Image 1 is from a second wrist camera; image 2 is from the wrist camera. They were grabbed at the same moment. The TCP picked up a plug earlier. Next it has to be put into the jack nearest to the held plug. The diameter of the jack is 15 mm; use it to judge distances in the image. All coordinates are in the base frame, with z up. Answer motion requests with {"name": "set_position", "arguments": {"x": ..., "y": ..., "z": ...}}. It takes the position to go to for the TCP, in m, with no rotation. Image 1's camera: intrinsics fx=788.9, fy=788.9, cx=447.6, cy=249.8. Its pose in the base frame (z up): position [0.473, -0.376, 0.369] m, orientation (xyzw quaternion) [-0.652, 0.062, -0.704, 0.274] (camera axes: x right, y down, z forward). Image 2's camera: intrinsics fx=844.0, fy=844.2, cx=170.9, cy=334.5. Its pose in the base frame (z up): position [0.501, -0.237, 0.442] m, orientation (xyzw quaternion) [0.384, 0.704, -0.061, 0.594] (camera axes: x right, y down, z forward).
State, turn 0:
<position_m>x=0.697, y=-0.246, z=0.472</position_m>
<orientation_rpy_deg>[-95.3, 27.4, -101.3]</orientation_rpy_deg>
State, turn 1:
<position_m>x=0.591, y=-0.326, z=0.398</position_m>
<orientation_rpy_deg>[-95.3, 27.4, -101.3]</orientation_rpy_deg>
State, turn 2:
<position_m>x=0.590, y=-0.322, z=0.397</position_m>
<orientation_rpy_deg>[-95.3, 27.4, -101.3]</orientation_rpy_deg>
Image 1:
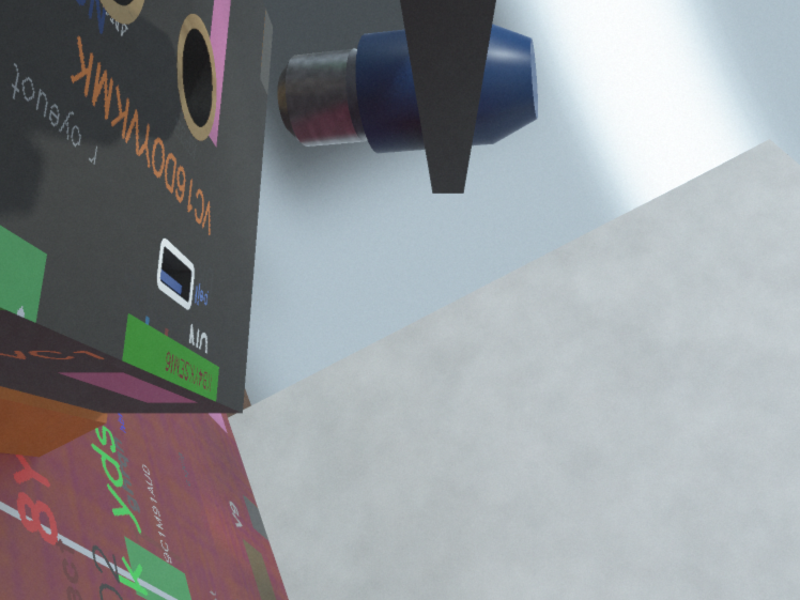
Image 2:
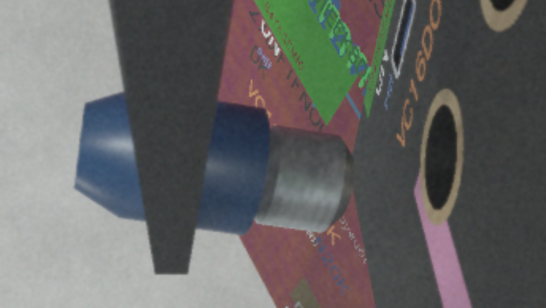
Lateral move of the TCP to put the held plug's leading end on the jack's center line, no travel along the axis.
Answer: {"name": "set_position", "arguments": {"x": 0.584, "y": -0.321, "z": 0.397}}

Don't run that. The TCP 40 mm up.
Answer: {"name": "set_position", "arguments": {"x": 0.590, "y": -0.322, "z": 0.437}}

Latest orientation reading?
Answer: [-95.3, 27.4, -101.3]
